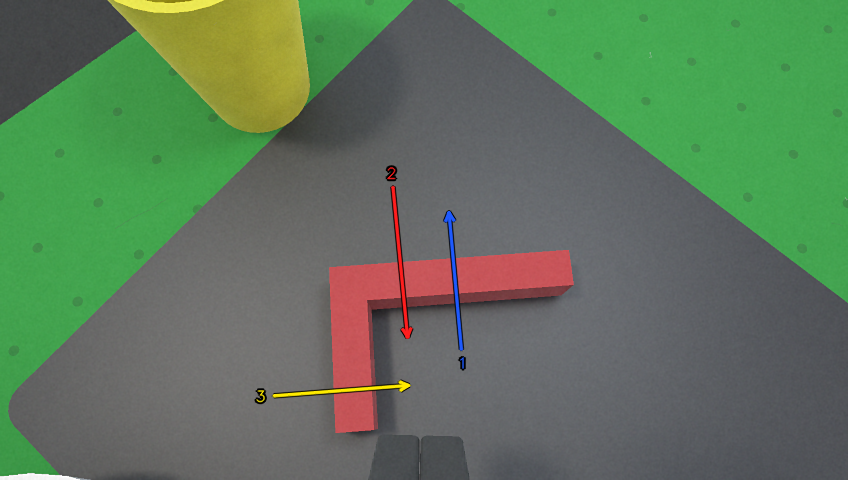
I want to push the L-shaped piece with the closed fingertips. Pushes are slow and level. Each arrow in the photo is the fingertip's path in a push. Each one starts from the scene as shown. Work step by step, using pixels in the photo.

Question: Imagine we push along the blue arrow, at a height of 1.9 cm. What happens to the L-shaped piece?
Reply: Center of mass: [418, 310]
Path: [461, 349] to [449, 212]
Looking along the push, its line passes 1.6 cm right of the center of mass.
Pushing on the right turns it counterclockwise.
Answer: It slides, and turns counterclockwise by about 25° (seen from above).

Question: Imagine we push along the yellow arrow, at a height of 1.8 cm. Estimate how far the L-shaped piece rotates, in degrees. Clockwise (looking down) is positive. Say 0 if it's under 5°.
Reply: Center of mass: [418, 310]
Path: [274, 395] to [408, 385]
Looking along the push, its line passes 3.1 cm right of the center of mass.
Pushing on the right turns it counterclockwise.
Answer: -25
